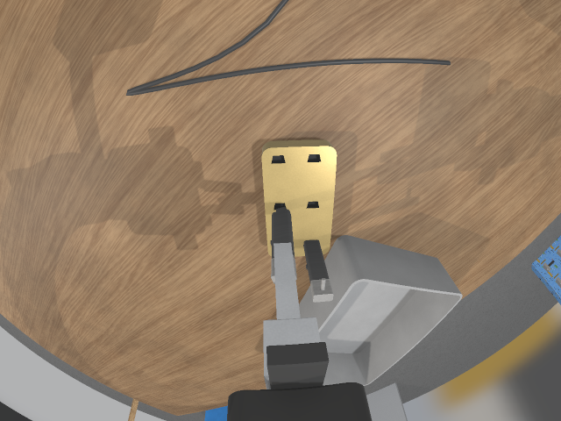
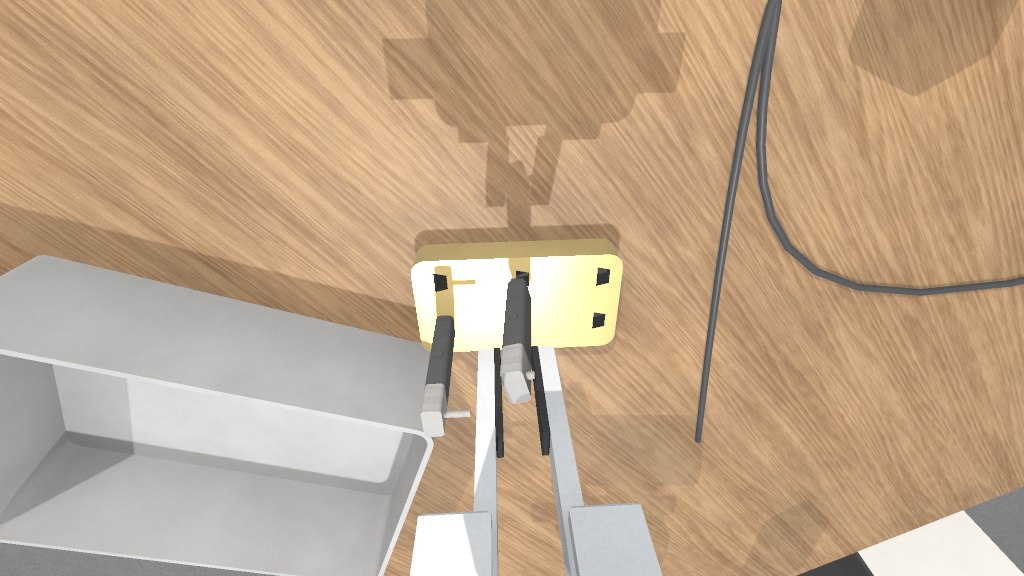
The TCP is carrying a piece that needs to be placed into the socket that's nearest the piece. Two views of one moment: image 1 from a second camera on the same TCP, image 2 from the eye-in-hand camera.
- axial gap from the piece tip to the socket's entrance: 3.4 mm
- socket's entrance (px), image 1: (280,206)
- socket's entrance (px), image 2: (522,279)
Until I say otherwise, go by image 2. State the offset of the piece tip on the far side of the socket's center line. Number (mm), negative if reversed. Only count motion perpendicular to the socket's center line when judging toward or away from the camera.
0.6
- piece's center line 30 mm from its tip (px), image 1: (282,239)
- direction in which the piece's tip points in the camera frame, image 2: [0.04, -0.49, 0.87]
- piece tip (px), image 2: (519,285)
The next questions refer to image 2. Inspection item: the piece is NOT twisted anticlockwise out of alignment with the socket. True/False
False
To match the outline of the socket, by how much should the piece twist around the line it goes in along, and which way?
Clockwise, 15.0°.
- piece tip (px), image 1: (281,210)
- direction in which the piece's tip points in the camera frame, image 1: [-0.02, -0.58, 0.81]
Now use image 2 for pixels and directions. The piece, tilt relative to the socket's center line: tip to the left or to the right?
right
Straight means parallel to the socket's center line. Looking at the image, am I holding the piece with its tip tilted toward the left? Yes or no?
No
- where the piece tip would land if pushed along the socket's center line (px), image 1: (281,208)
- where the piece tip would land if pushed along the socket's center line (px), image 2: (519,281)
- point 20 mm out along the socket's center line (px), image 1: (281,222)
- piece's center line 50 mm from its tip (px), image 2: (516,365)
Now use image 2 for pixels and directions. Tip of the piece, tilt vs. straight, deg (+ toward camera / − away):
-2.0°
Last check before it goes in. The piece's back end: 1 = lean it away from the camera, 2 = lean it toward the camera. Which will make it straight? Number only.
1
